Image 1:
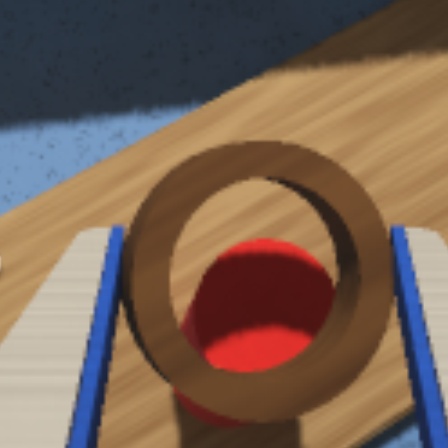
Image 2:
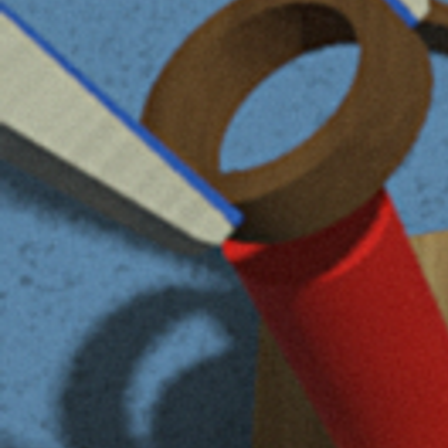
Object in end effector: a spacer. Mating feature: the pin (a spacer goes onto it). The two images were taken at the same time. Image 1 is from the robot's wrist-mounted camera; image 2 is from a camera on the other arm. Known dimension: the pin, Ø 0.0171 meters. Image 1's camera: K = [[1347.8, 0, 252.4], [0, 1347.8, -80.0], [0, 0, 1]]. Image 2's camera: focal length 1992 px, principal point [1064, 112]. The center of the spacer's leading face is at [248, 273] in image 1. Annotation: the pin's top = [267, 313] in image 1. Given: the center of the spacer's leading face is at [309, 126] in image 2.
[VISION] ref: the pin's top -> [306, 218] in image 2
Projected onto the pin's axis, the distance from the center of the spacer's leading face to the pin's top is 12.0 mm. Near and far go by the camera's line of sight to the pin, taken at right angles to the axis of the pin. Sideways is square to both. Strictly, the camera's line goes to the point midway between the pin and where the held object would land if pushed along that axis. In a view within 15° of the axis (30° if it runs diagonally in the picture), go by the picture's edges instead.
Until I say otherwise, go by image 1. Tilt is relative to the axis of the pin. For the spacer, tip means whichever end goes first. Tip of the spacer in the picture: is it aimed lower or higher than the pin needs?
higher

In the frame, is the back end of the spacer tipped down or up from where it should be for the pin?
down

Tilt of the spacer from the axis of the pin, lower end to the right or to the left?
Left

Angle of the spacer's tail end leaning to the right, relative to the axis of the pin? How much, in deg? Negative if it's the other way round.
8.0

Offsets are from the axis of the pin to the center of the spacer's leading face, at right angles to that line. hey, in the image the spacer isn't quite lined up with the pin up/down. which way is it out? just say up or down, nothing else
up
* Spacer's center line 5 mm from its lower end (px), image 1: [260, 276]
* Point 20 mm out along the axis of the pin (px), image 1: [293, 280]
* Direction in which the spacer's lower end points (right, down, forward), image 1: [-0.25, 0.18, 0.95]
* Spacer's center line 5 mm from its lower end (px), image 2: [281, 98]
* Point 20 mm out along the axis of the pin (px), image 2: [245, 98]
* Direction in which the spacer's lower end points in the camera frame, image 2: [0.27, 0.56, 0.79]
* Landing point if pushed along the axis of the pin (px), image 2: [343, 197]
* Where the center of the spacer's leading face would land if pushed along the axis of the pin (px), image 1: [235, 294]
